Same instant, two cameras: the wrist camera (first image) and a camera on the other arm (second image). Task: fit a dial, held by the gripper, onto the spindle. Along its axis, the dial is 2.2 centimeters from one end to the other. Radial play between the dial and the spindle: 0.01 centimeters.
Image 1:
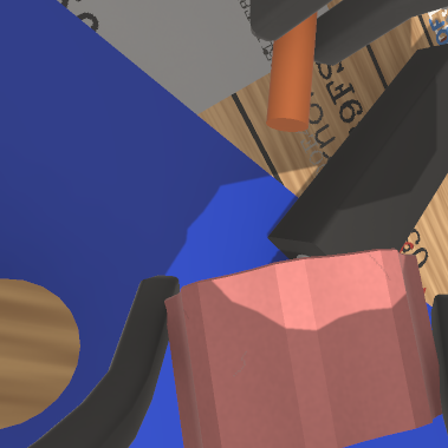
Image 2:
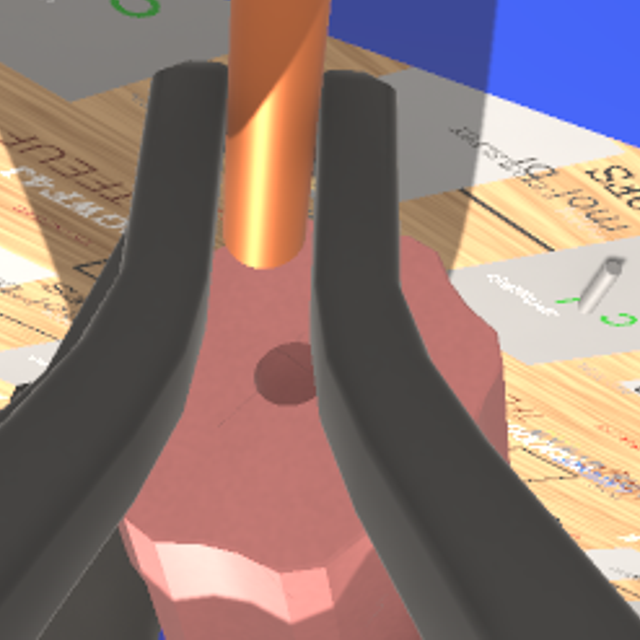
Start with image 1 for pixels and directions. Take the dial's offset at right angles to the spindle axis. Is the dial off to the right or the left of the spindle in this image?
The right

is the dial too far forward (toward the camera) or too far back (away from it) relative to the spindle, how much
too far back, 1.8 mm

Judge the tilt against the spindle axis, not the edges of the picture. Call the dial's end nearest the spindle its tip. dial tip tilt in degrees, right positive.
-14

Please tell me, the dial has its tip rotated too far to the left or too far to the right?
Too far to the left.
